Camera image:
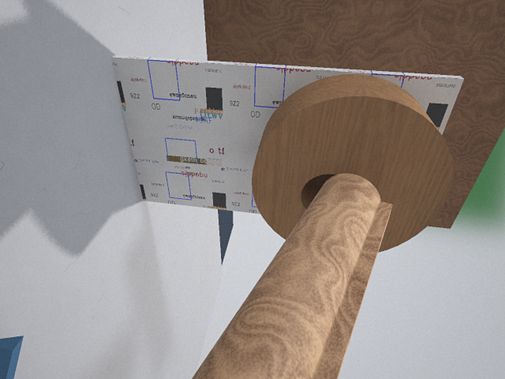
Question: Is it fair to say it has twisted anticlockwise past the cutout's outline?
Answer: Yes
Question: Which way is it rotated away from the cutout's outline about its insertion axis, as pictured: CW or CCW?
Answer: CCW
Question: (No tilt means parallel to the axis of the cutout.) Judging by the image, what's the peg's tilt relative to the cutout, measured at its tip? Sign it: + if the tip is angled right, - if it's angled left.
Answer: 19°
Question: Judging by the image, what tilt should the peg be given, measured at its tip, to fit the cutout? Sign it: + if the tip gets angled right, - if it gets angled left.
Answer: -19°
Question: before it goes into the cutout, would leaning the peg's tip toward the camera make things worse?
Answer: no
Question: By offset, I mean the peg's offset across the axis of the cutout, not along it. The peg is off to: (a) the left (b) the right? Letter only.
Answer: b
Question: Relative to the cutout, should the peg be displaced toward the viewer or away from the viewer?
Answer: Away from the viewer
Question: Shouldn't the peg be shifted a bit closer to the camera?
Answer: No
